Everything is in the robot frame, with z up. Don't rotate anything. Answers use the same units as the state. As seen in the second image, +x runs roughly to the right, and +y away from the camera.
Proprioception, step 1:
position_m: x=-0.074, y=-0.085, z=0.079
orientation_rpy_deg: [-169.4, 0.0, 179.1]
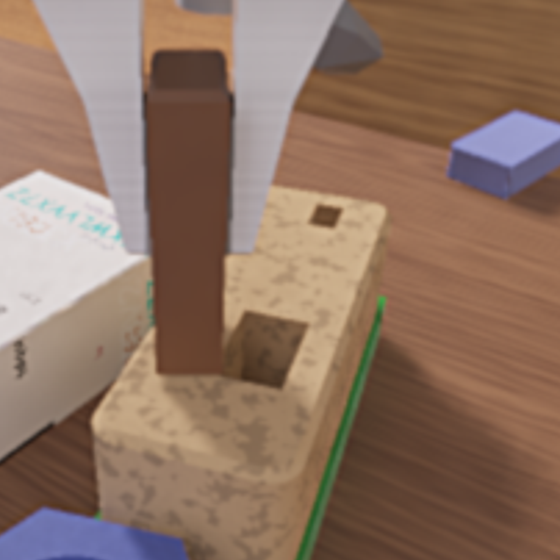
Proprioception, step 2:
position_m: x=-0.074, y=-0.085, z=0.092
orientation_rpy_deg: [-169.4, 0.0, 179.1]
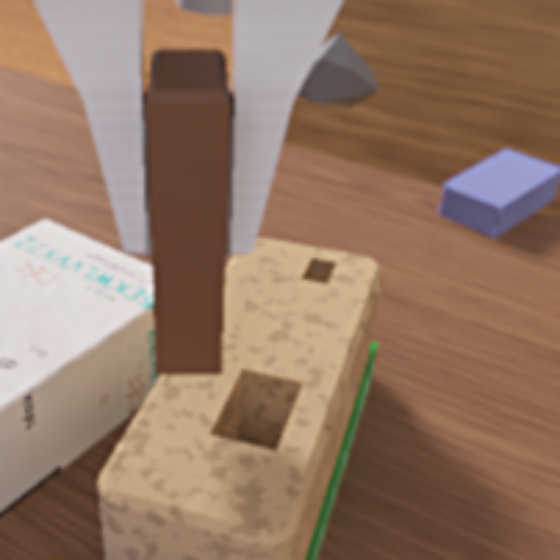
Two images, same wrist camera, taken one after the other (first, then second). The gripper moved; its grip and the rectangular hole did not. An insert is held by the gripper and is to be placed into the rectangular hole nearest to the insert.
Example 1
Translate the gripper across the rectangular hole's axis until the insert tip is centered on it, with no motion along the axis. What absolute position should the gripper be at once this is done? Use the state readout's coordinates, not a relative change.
x=-0.062, y=-0.085, z=0.092
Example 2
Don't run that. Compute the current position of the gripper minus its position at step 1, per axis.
x=0.000, y=0.000, z=0.013
